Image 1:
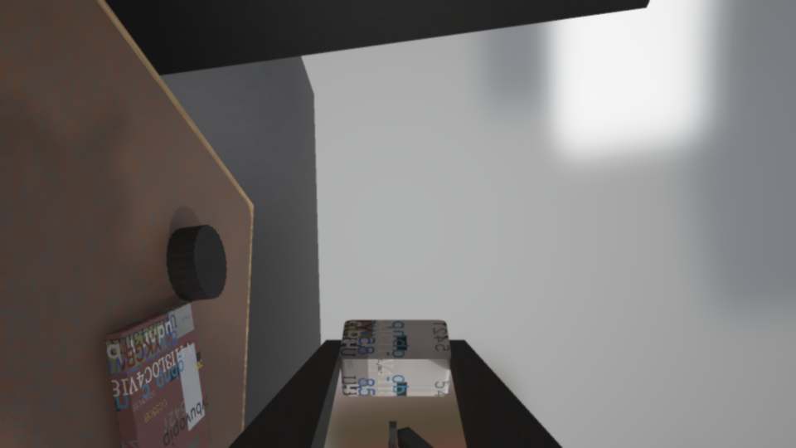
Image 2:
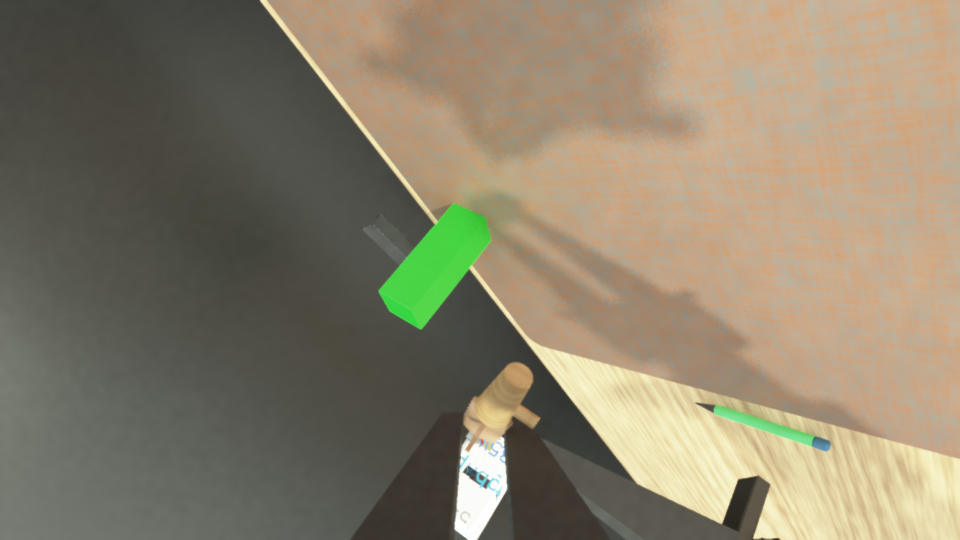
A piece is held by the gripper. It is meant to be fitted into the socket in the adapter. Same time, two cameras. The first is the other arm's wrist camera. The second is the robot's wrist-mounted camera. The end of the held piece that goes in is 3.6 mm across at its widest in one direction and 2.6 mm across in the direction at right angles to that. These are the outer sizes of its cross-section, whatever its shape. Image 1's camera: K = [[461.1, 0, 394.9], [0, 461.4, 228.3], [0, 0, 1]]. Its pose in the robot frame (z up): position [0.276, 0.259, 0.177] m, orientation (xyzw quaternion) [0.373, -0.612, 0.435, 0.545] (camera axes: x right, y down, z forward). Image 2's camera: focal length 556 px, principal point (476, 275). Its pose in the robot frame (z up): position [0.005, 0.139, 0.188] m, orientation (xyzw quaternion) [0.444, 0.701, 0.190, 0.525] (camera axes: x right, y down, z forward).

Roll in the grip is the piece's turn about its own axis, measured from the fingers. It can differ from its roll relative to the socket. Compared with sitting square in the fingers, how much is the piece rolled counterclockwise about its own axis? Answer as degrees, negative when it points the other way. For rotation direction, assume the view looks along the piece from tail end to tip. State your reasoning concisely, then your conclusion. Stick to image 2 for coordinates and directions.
Across its tip, its midline runs from (468, 432) to (479, 440)
Square in the fingers, that would run from (467, 436) to (480, 437)
So it's rolled about 31° clockwise
=> -31
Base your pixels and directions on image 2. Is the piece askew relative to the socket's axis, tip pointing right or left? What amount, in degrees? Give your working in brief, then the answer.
Tip at (474, 436)
50 mm back along its center line: (516, 378)
If it were straight, that would be at (473, 347)
The difference has a component of 42.0 px right
At about 5.14 px/mm, that's 42.0 / 5.14 = 8.2 mm
Its tail end leans asin(8.2 / 50) = 9° that way, so its tip points left
=> Left, 9°
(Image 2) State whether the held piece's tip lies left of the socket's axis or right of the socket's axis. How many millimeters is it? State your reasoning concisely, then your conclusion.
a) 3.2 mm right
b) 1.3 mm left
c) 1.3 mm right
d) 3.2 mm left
Tip at (474, 436), socket at (470, 471)
Gap along the axis ≈ 24.4 mm
Pushed straight in, it lands at (474, 464)
Its miss has a component of 4.3 px right
Scale that way ≈ 3.29 px/mm
Offset = 4.3 / 3.29 = 1.3 mm
=> c
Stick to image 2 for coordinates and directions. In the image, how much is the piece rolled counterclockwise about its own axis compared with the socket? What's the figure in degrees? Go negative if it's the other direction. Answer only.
1
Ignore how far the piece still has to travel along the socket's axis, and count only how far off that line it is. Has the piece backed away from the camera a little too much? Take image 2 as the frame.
Yes
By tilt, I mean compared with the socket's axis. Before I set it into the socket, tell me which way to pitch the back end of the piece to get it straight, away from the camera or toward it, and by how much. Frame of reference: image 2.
Away from the camera by 7°
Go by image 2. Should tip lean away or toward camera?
toward
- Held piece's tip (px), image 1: (392, 424)
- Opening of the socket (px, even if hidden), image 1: (400, 372)
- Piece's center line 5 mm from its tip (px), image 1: (393, 436)
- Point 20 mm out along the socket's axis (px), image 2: (469, 449)
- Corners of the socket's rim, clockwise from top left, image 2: (467, 463), (478, 470), (472, 479), (462, 472)
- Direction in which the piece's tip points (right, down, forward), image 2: [-0.17, 0.47, 0.87]
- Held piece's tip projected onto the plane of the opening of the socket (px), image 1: (392, 372)
